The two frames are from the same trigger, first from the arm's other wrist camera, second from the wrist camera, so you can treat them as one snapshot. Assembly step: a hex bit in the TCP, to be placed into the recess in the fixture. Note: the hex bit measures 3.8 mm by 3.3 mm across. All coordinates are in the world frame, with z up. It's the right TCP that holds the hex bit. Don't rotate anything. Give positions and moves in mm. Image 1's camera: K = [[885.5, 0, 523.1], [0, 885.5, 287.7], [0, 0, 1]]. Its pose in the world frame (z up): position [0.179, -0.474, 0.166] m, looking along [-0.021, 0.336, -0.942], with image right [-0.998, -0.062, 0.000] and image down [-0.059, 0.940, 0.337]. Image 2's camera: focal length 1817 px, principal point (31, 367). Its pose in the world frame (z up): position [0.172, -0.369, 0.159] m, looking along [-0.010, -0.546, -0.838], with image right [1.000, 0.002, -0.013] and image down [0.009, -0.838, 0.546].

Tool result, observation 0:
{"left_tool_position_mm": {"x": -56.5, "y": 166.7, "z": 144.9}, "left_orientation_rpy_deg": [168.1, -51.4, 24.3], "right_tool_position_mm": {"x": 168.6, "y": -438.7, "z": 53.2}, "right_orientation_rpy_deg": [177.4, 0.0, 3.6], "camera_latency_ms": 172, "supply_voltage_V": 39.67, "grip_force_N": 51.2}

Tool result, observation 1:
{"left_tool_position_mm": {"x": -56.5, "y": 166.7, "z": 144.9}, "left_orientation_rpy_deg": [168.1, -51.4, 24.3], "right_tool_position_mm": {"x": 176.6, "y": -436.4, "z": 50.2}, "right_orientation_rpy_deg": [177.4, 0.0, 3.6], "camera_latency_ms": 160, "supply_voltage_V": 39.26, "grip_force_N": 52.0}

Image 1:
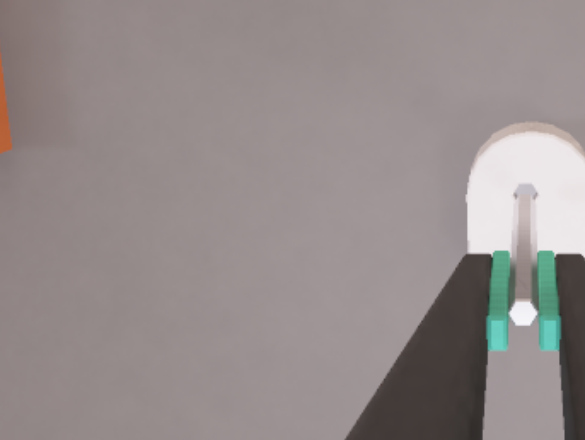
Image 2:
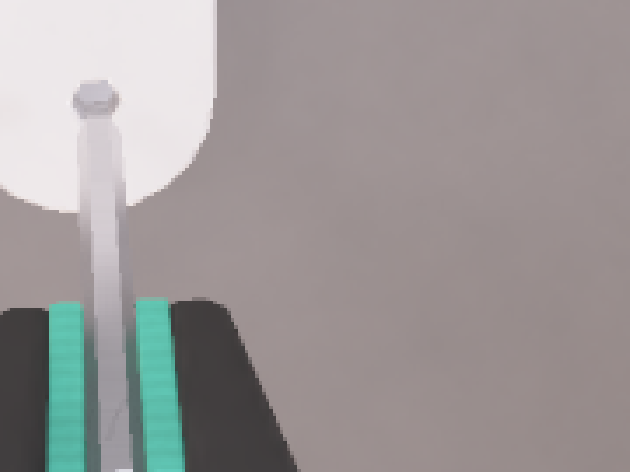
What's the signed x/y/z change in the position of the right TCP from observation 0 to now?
{"x": 8.0, "y": 2.3, "z": -3.0}
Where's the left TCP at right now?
{"x": -56.5, "y": 166.7, "z": 144.9}
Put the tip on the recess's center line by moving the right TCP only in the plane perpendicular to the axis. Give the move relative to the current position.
{"x": -0.2, "y": 0.0, "z": 0.0}
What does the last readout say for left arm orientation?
[168.1, -51.4, 24.3]
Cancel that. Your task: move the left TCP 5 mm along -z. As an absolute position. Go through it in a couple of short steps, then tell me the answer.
Now at {"x": -56.5, "y": 166.7, "z": 144.9}
Move by {"x": 0.0, "y": 0.0, "z": -5.0}
x: -56.5 + 0.0 = -56.5
y: 166.7 + 0.0 = 166.7
z: 144.9 - 5.0 = 139.9
Answer: {"x": -56.5, "y": 166.7, "z": 139.9}
